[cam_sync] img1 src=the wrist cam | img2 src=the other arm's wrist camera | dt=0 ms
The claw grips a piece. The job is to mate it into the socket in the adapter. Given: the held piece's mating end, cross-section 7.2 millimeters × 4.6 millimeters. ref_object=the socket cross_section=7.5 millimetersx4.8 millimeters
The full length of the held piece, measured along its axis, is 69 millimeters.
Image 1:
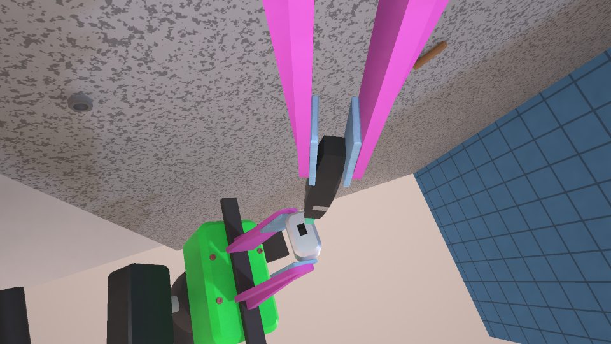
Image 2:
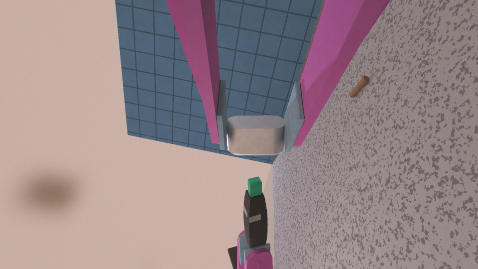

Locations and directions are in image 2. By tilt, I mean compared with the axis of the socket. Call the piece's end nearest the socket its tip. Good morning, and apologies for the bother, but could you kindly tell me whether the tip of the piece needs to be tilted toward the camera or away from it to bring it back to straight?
Away
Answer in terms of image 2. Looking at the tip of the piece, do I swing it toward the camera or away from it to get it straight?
Away
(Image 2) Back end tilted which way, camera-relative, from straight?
Away from the camera.
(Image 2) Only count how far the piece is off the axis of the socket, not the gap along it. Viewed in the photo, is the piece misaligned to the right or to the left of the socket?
Left
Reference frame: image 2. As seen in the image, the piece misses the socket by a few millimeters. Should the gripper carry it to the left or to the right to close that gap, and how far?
To the right, 2.2 mm
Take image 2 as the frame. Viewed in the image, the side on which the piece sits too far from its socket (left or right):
Left
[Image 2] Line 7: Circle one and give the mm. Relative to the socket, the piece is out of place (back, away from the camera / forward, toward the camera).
Back, away from the camera, 3.3 mm
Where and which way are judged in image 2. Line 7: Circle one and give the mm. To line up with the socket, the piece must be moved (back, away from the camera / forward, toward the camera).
Forward, toward the camera, 3.3 mm
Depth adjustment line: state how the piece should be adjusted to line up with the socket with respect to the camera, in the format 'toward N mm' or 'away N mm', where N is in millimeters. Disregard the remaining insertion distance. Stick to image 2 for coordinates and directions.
toward 3.3 mm
